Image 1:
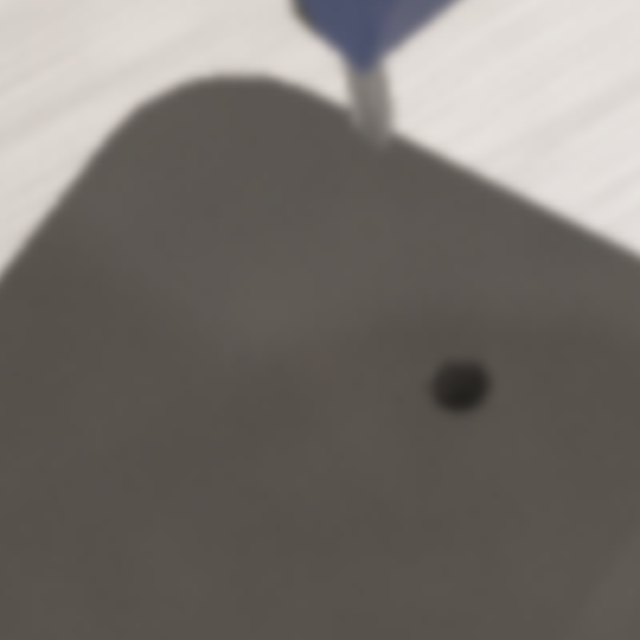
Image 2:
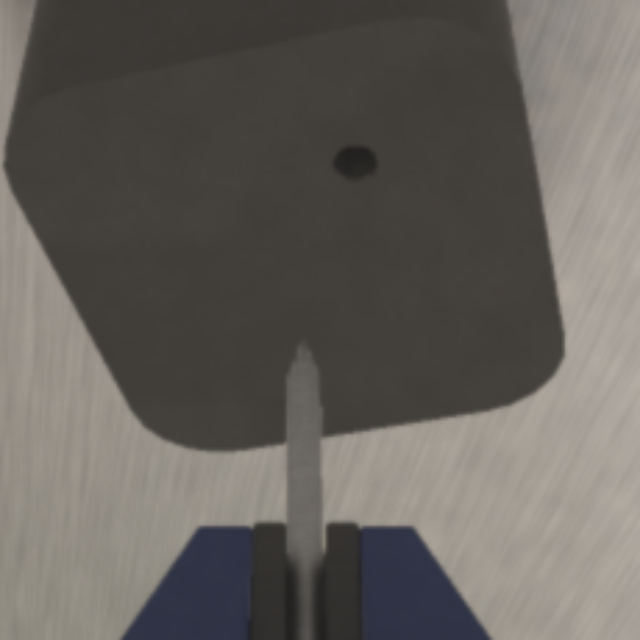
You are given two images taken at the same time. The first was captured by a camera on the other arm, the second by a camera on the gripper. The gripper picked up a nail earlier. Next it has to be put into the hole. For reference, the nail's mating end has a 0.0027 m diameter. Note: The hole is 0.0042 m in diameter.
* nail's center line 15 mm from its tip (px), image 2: (304, 482)
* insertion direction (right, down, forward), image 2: [0.00, -0.75, 0.67]
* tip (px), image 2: (303, 341)
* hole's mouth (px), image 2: (355, 163)
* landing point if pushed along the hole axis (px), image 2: (303, 151)
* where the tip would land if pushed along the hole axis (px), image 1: (427, 328)
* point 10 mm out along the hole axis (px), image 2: (357, 234)

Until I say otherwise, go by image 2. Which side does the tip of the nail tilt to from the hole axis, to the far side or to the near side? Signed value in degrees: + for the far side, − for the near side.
+1
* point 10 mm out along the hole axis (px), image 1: (442, 318)
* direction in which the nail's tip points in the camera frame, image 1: [-0.02, 0.48, 0.88]
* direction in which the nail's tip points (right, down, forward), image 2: [-0.01, -0.73, 0.68]

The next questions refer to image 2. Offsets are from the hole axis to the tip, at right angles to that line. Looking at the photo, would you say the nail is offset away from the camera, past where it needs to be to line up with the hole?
No

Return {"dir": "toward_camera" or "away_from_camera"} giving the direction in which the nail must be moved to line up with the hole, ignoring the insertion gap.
{"dir": "away_from_camera"}
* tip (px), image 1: (381, 148)
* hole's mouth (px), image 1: (459, 385)
